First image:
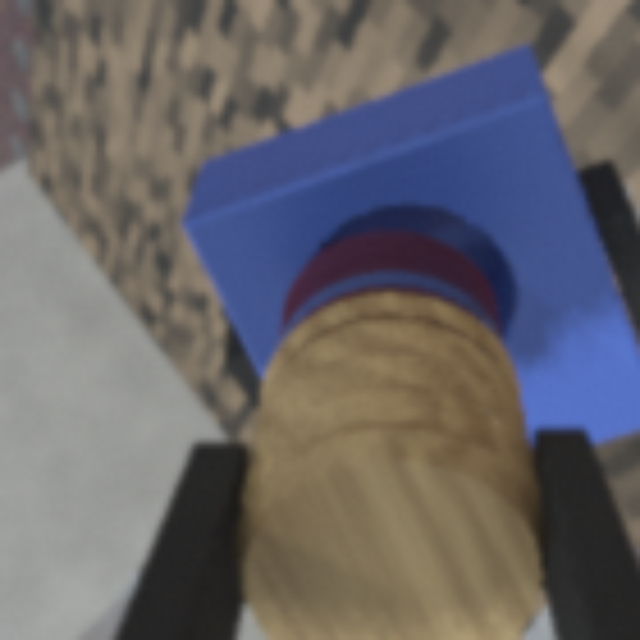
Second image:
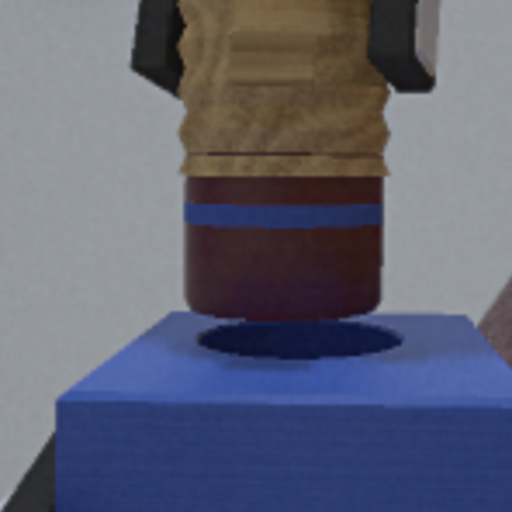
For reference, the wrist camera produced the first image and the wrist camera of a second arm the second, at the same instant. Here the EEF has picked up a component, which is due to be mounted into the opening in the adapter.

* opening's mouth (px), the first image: [408, 302]
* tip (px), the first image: [390, 321]
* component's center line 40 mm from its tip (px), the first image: [392, 535]
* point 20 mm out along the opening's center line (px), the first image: [412, 389]
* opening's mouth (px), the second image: [300, 336]
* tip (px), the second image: [283, 305]
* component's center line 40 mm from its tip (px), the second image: [285, 29]
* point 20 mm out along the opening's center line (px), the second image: [301, 197]
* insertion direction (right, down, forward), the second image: [-0.01, 1.00, -0.01]
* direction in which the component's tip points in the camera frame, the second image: [-0.01, 1.00, 0.00]
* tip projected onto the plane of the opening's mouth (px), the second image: [283, 335]
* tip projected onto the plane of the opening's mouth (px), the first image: [390, 304]
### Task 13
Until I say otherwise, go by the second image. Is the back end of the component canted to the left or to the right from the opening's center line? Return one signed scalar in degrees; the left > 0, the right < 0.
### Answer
0.0
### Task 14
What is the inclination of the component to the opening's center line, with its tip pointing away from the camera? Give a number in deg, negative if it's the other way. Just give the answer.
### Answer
0.0
